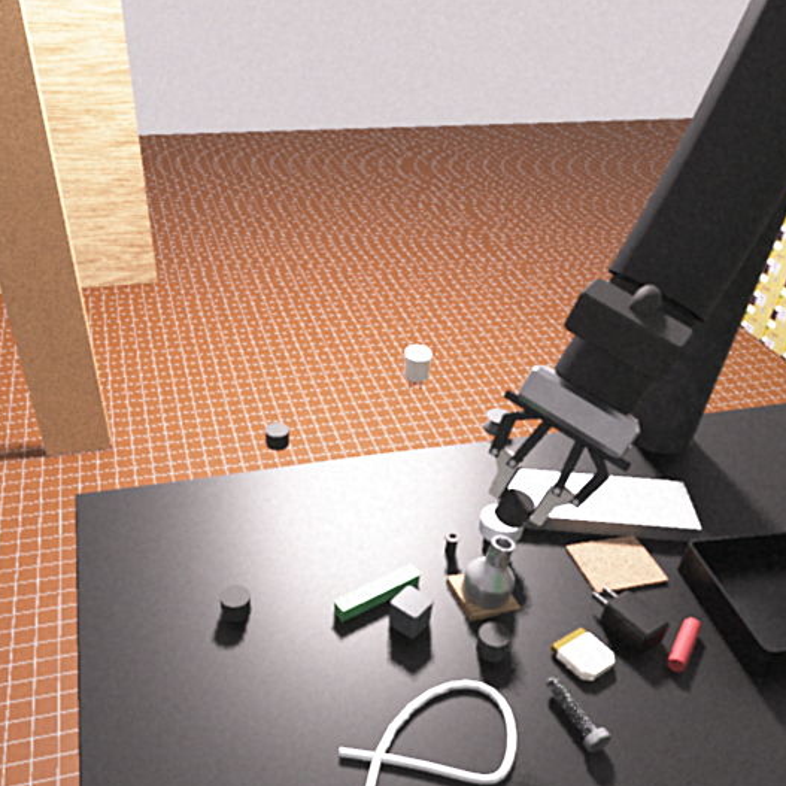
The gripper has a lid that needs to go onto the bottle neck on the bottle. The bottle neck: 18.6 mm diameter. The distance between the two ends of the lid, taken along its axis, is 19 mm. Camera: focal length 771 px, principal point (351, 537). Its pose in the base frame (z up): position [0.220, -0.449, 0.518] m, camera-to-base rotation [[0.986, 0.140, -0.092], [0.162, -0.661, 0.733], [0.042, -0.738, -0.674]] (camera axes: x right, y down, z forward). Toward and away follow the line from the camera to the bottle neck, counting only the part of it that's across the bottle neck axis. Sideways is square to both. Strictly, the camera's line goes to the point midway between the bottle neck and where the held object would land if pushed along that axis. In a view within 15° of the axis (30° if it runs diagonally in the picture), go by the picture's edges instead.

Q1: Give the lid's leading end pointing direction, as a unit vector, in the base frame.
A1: [-0.28, -0.02, -0.96]

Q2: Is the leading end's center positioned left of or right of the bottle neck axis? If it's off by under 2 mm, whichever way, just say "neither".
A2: Left

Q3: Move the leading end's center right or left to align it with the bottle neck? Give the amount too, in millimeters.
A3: Right, 3.8 mm
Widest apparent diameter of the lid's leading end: 33 px
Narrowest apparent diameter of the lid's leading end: 19 px
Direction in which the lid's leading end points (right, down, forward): [-0.32, 0.68, 0.66]

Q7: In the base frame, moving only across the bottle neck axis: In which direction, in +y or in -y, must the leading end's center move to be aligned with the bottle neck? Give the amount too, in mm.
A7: +y, 28.2 mm
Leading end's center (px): (508, 517)

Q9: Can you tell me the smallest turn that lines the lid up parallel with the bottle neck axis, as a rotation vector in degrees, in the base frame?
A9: [-3, -9, 1]
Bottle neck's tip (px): (503, 543)
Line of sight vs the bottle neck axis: 54°

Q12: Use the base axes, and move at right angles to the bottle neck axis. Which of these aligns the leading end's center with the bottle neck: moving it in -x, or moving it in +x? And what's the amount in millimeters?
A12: +x, 10.0 mm
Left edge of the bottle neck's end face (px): (492, 539)

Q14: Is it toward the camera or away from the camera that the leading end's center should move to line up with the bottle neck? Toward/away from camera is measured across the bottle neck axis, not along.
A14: Away

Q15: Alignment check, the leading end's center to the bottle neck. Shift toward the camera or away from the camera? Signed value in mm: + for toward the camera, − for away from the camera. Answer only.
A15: -29.8
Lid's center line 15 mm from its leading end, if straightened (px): (514, 501)
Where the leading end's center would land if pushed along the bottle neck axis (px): (490, 562)

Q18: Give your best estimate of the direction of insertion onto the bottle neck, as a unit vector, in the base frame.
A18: [-0.12, -0.07, -0.99]
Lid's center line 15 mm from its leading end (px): (517, 502)
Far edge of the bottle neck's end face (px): (506, 537)
